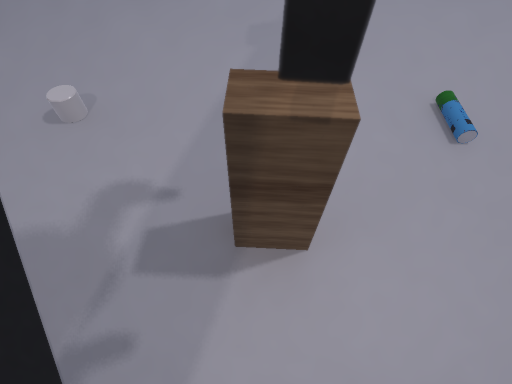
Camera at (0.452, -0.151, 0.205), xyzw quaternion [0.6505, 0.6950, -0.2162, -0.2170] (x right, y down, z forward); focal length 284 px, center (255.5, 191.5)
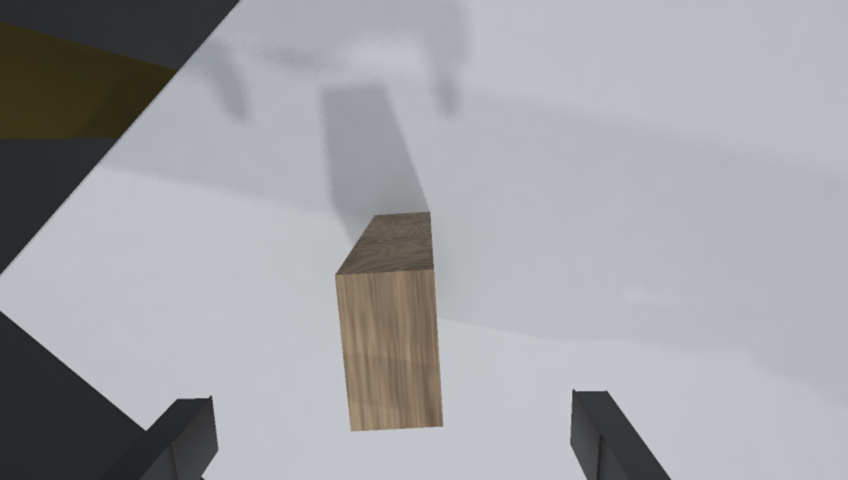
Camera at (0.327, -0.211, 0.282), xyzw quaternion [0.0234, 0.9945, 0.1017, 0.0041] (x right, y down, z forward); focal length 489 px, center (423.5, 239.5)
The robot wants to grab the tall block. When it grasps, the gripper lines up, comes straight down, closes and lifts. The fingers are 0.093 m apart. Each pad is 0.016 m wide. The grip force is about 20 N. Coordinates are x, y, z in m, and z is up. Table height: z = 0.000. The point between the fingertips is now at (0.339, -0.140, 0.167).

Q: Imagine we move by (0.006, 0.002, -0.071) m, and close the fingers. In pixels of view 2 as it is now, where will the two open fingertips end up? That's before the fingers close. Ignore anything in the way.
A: (276, 328) and (505, 323)

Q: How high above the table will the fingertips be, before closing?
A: 0.095 m

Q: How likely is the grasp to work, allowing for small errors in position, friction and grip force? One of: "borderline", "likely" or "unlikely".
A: likely
